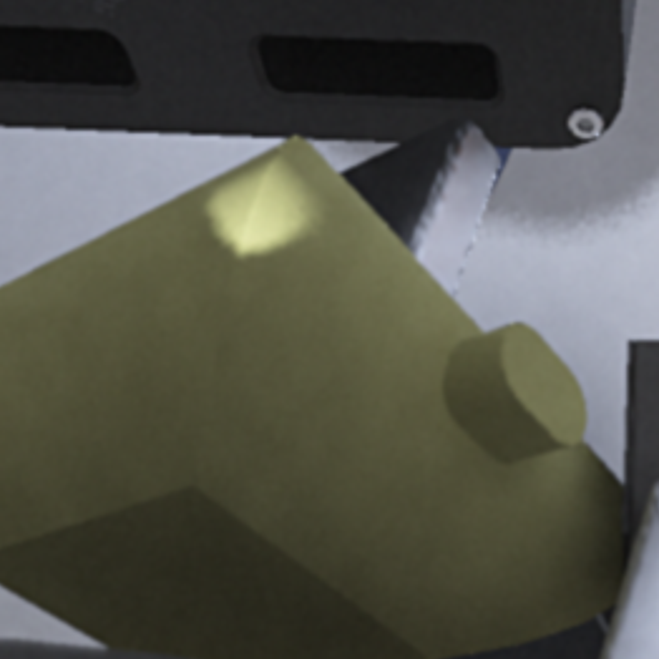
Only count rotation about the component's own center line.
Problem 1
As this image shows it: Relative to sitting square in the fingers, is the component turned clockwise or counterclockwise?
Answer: Counterclockwise
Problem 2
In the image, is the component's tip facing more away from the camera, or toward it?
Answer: Away
